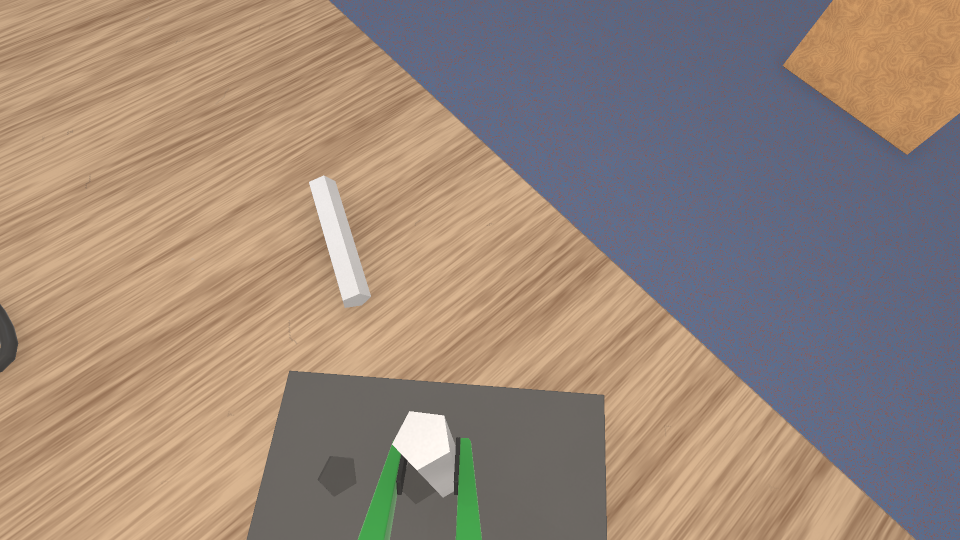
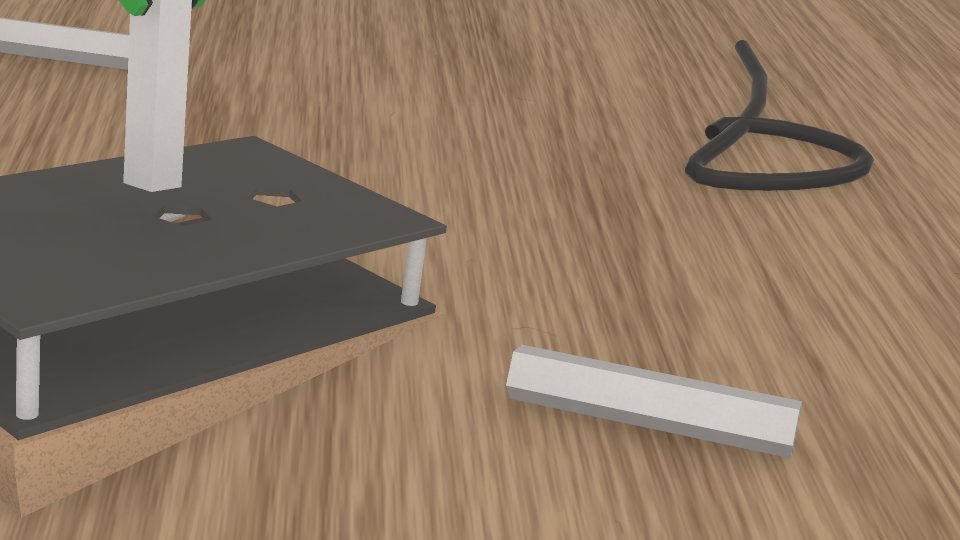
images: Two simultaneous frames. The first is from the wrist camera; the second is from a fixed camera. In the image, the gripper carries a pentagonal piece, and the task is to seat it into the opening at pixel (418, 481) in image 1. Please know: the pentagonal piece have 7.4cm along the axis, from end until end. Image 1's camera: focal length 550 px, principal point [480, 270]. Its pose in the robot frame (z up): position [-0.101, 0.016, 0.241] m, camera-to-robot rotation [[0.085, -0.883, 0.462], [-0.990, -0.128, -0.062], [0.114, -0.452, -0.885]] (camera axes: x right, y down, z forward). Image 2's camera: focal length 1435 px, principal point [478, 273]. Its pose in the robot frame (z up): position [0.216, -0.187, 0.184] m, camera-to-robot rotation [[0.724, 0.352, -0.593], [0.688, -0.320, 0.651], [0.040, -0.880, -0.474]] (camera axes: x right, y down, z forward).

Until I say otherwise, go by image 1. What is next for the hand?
Roll the pentagonal piece 2 degrees counterclockwise, as seen from its back end. Shift the pentagonal piece 12 mm left and 1 mm down in the image. Then guide it straight in.
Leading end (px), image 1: [446, 475]
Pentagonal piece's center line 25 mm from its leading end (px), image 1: [440, 465]
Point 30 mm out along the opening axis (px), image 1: [407, 470]
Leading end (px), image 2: [153, 181]
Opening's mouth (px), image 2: [182, 214]
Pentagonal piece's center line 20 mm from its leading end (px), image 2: [156, 108]
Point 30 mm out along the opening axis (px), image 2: [189, 108]
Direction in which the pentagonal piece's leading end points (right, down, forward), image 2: [-0.13, 0.92, 0.37]
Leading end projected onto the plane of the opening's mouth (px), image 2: [150, 224]
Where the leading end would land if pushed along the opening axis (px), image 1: [448, 479]
